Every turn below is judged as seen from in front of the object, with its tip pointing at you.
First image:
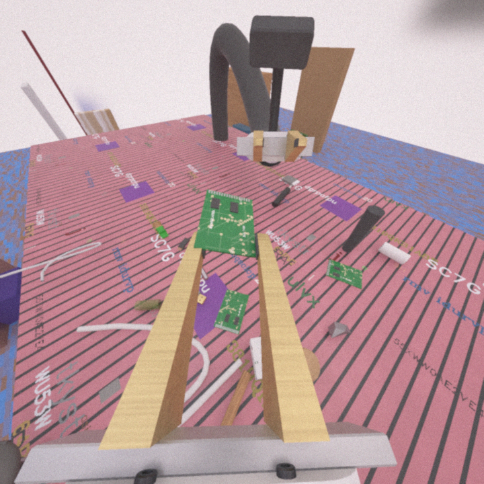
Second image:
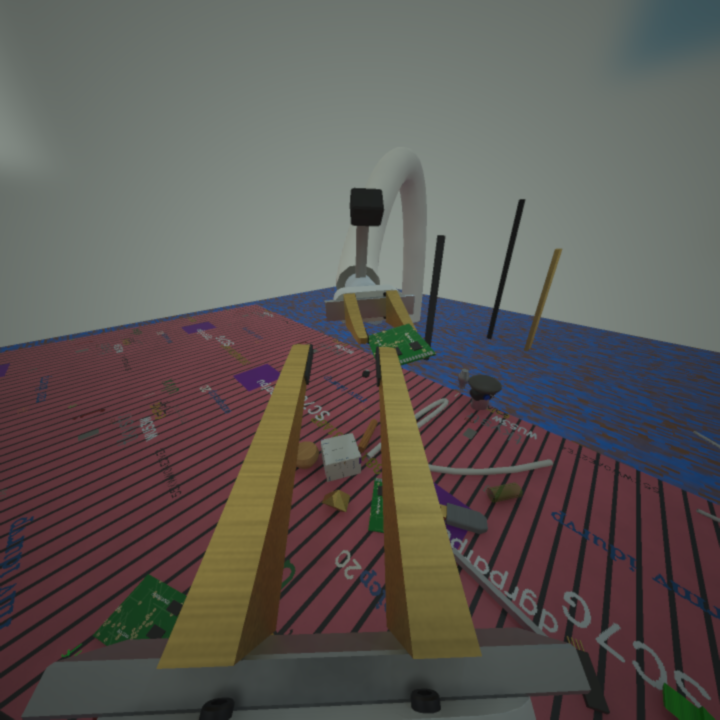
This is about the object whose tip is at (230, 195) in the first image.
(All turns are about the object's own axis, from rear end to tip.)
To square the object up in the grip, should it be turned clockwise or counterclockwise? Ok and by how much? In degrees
clockwise, 12°
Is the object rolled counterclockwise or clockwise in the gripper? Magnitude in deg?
counterclockwise, 12°
